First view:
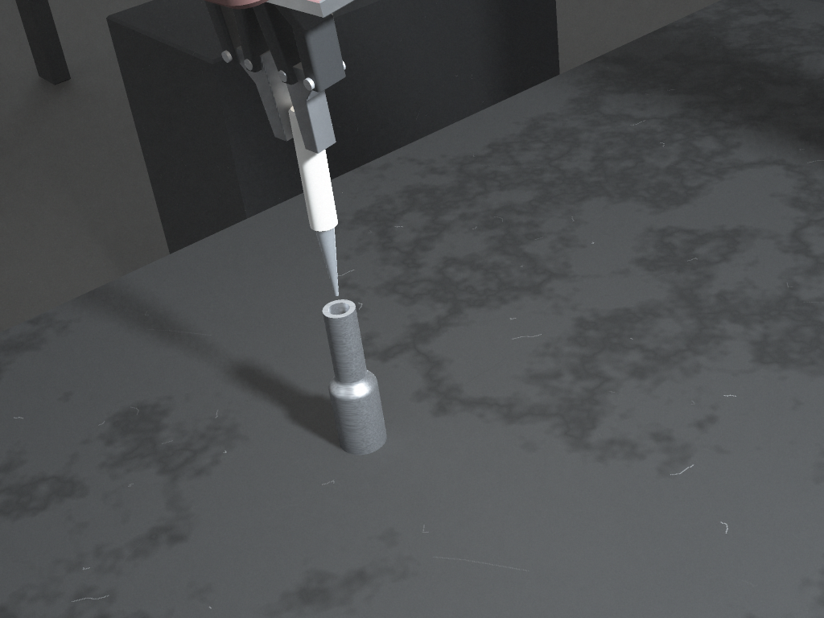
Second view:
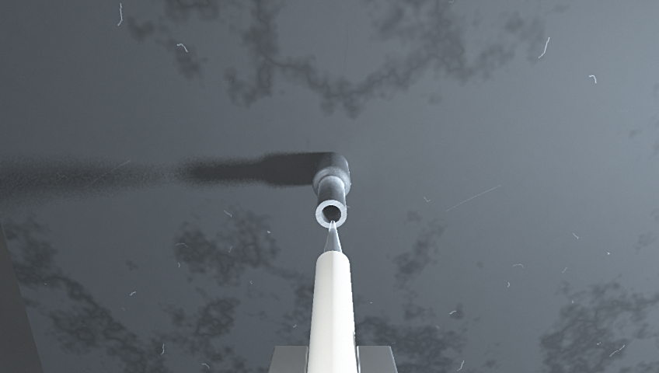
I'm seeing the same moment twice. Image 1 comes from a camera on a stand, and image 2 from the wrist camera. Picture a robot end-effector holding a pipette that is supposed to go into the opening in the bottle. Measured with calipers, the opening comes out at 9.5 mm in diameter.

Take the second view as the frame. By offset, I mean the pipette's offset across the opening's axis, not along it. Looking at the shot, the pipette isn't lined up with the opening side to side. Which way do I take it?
Left
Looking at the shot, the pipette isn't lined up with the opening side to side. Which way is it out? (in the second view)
Right
